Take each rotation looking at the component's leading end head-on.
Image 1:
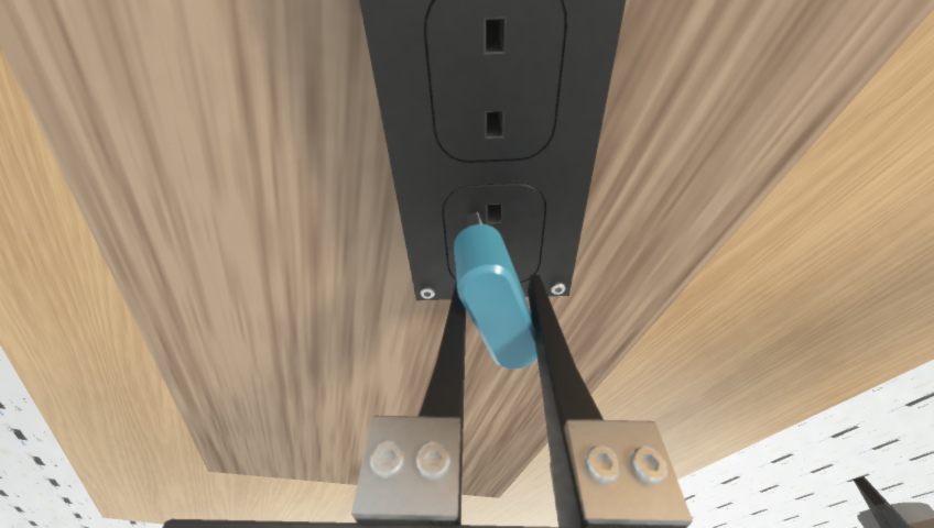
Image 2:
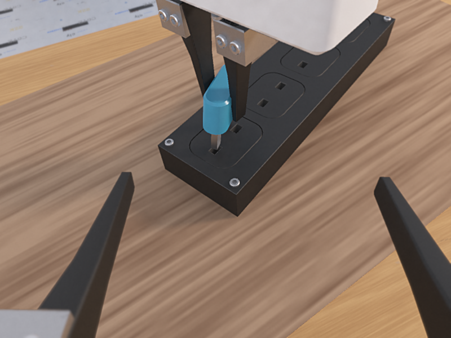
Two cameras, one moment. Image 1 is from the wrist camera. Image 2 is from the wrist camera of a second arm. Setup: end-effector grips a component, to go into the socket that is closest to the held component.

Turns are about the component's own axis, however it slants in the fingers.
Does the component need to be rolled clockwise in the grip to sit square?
no
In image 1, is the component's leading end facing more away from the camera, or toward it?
away
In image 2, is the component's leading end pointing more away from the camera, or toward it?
away
